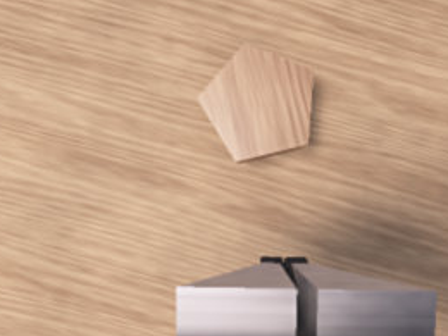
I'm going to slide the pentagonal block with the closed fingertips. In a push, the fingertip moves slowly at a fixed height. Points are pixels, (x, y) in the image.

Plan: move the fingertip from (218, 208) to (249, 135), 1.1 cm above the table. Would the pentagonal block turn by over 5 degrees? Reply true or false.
false
